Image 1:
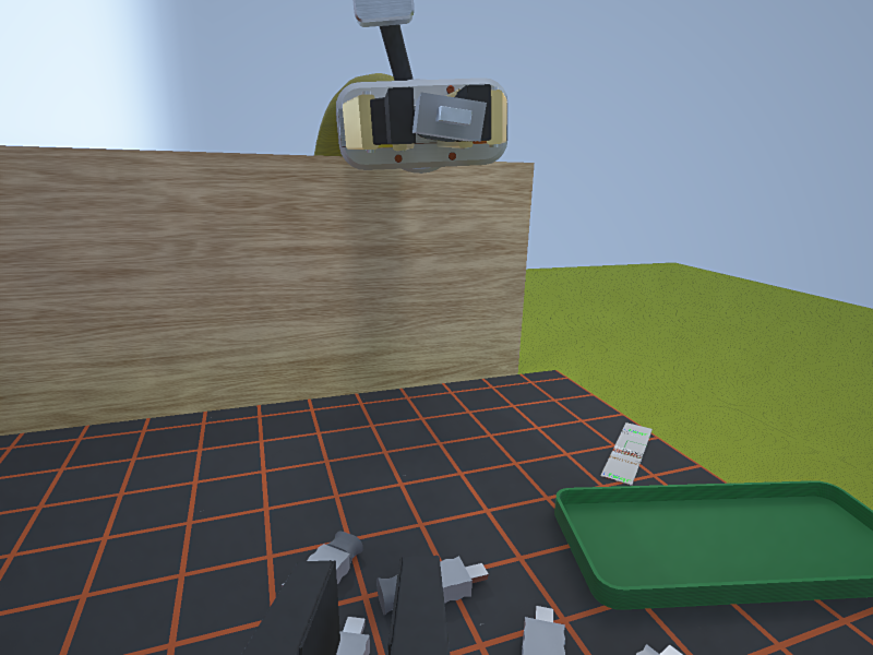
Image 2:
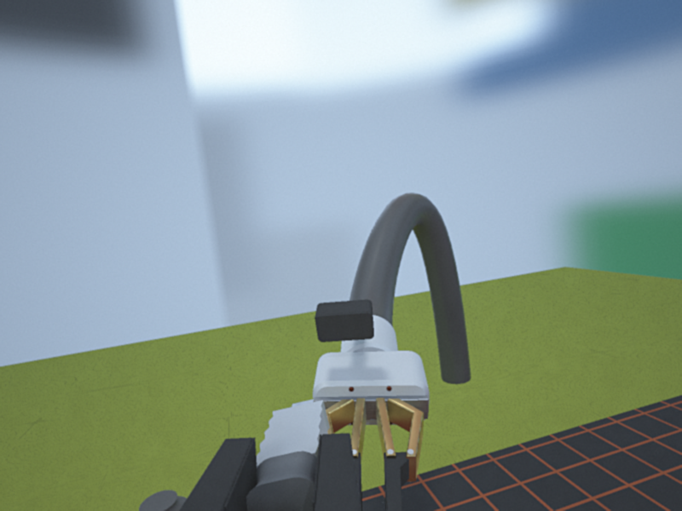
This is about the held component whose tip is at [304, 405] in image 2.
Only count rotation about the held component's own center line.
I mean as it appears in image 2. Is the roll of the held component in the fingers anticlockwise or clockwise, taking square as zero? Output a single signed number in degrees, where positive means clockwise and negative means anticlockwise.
-10
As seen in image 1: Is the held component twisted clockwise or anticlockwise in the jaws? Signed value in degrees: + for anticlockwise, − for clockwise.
-10
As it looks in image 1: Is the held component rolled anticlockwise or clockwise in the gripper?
Clockwise
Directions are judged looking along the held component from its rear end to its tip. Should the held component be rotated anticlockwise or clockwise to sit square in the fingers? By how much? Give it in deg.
10° clockwise
